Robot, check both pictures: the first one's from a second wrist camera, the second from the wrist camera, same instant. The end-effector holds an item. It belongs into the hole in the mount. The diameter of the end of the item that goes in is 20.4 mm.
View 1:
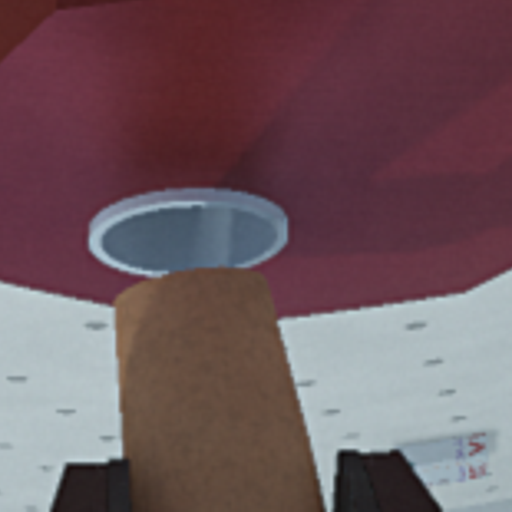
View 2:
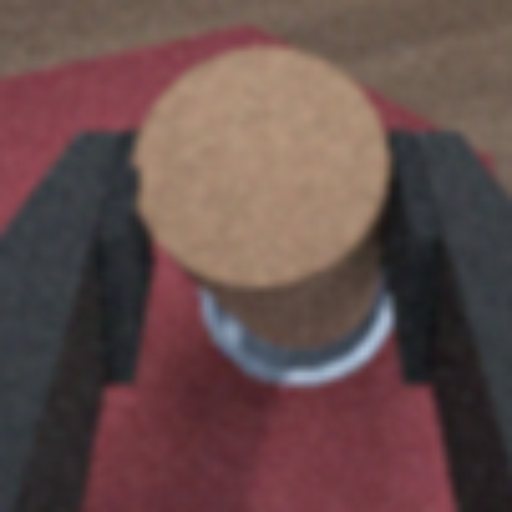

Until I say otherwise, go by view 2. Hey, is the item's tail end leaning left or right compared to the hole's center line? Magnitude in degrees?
7° left
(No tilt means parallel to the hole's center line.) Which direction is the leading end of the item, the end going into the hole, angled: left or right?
right
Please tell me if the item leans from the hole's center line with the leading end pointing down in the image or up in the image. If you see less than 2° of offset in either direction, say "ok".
ok
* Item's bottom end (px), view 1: (190, 296)
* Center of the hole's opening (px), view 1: (188, 241)
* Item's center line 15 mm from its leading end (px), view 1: (210, 417)
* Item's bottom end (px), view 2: (300, 272)
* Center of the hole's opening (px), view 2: (299, 286)
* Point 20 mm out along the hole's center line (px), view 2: (303, 242)
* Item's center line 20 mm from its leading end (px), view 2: (282, 224)
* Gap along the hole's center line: 7.1 mm
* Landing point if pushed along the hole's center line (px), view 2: (299, 287)
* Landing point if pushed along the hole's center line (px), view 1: (188, 241)
